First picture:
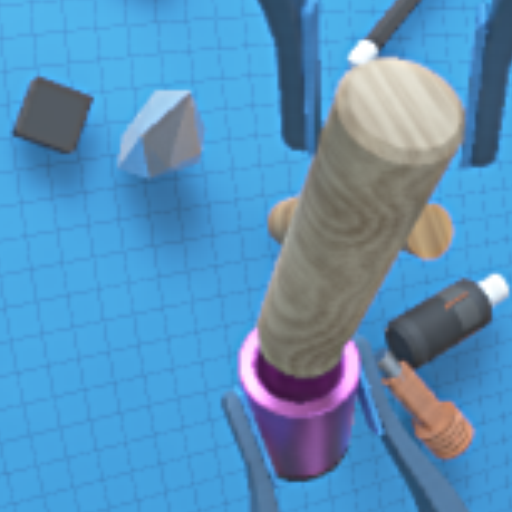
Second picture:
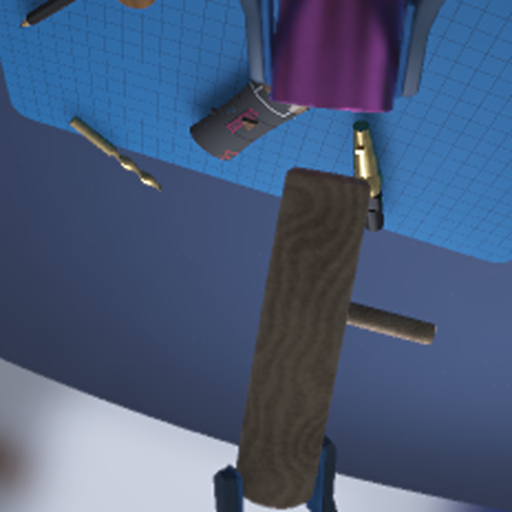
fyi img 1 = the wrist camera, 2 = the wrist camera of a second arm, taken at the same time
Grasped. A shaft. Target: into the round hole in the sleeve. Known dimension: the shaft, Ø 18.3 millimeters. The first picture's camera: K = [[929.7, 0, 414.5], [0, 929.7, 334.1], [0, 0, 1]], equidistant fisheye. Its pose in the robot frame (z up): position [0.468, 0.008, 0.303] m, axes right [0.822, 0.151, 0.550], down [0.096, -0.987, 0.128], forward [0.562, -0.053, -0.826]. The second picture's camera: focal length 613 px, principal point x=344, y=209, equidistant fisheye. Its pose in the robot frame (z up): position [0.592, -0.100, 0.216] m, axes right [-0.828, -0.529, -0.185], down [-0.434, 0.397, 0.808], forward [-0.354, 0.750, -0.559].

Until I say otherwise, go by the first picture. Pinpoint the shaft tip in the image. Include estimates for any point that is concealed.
x=300, y=336

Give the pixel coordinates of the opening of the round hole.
x=299, y=362

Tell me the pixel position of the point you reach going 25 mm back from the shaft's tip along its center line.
x=326, y=276

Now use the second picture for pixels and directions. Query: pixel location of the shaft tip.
x=330, y=173

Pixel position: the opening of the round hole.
x=331, y=105

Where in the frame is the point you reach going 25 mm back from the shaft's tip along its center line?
x=308, y=290

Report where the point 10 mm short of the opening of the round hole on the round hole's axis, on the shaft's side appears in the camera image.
x=326, y=152

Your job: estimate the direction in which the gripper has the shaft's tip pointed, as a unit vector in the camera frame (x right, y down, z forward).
[0.18, -0.98, -0.02]

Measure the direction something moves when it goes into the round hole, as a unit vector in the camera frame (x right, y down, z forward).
[0.10, -0.97, -0.22]

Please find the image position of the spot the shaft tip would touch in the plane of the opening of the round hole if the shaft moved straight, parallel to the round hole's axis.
x=336, y=106

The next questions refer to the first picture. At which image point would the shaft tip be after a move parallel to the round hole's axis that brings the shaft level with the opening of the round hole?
x=299, y=373

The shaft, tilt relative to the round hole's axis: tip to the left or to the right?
Left

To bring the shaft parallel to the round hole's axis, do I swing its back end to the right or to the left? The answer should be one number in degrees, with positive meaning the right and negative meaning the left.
-9.8

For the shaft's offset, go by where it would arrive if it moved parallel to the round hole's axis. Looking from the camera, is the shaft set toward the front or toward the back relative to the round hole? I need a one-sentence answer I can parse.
It is set toward the front.

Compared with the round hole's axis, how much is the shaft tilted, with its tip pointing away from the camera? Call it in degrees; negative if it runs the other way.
+7.5
